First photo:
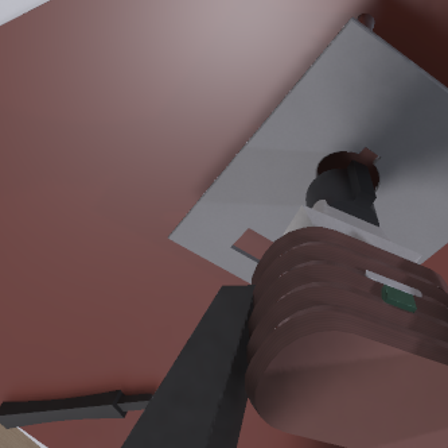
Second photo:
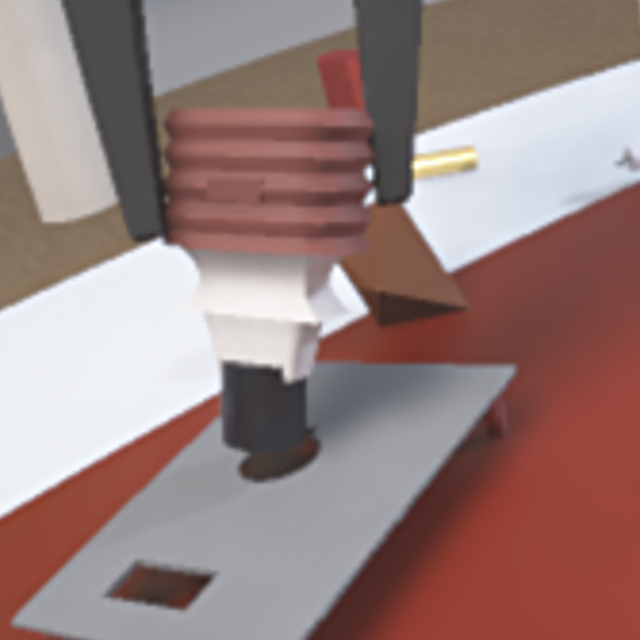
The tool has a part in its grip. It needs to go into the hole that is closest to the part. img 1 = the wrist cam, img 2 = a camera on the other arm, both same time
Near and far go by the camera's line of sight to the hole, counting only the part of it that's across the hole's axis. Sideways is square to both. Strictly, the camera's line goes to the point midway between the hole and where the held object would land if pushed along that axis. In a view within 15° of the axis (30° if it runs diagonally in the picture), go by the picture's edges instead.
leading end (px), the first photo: [337, 195]
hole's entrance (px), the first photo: [347, 177]
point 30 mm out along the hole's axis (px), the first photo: [325, 256]
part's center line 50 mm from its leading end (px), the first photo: [360, 318]
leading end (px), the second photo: [263, 441]
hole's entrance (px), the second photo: [279, 457]
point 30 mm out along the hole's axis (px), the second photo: [238, 336]
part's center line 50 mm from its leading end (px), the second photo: [265, 207]
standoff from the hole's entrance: 5.8 mm
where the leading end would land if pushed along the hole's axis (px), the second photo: [271, 463]
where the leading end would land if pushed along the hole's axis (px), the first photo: [341, 181]
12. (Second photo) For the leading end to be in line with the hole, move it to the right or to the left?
right
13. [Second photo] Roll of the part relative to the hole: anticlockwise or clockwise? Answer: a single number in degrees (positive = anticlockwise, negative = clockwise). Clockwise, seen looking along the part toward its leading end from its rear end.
5
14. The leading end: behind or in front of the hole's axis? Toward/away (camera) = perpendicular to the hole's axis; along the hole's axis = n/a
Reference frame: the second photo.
in front
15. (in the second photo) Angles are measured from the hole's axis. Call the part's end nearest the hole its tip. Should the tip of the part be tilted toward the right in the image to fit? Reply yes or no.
yes
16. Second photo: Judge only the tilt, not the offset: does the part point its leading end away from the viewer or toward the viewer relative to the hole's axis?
toward
